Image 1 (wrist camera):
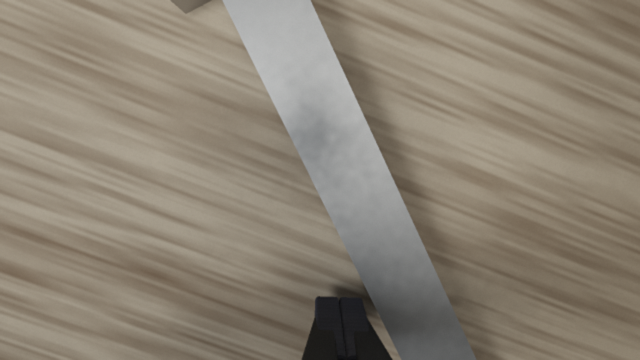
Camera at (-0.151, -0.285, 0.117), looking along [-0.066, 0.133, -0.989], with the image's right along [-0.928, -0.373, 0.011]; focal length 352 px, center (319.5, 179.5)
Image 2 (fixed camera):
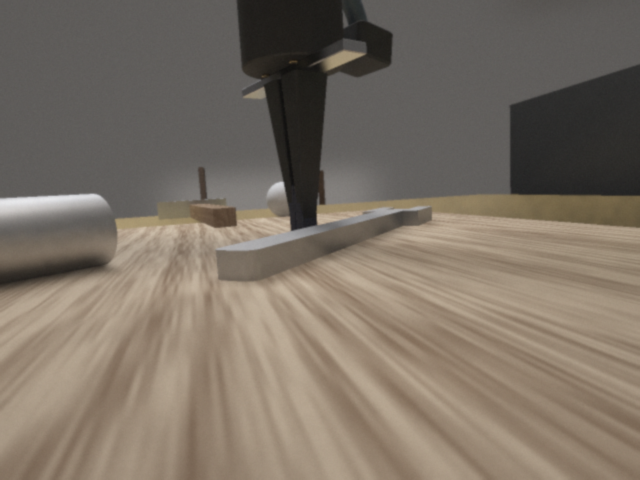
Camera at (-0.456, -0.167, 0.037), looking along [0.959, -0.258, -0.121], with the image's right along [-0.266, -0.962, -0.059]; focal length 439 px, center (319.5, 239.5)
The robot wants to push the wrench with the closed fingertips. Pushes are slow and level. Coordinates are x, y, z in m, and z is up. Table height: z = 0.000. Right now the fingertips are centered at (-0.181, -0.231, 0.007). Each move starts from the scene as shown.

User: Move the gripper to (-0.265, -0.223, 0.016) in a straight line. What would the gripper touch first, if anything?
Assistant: The wrench

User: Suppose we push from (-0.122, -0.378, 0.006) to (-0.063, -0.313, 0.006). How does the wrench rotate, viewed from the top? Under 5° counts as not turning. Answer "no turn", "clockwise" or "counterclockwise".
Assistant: counterclockwise

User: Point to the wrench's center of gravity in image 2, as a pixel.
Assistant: (359, 227)

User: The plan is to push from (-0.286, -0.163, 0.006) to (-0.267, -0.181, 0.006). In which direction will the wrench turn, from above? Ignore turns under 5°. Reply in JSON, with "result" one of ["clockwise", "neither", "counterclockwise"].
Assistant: {"result": "neither"}

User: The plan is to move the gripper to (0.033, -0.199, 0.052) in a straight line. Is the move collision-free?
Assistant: Yes

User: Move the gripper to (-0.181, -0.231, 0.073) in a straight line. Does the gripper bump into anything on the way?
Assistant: No.
